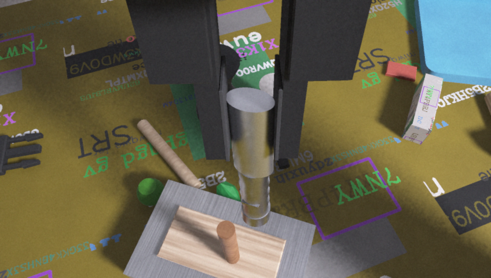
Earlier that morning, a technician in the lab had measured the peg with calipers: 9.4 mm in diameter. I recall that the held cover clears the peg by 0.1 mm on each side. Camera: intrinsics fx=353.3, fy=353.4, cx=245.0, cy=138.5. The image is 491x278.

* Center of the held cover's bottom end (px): [256, 214]
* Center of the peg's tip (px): [225, 229]
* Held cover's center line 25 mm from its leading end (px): [254, 186]
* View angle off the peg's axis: 17°
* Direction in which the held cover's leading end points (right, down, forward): [0.05, 0.65, 0.76]
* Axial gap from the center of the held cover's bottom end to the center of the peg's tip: 3.7 mm
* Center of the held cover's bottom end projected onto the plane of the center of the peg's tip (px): [256, 216]

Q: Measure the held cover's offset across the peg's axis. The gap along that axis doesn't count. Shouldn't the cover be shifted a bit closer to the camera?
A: Yes

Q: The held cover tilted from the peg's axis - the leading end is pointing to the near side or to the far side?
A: Near side

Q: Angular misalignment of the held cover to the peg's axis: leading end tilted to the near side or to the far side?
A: Near side
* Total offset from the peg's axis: 16.7 mm
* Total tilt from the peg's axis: 10°
